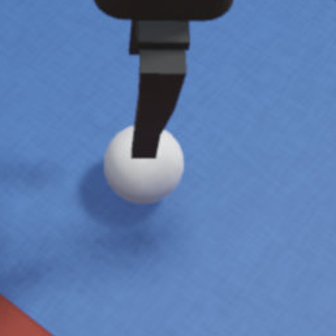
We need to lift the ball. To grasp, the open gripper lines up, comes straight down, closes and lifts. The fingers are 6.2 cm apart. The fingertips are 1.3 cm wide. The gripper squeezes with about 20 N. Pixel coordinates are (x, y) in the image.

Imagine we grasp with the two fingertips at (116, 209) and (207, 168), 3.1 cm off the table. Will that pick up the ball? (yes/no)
no
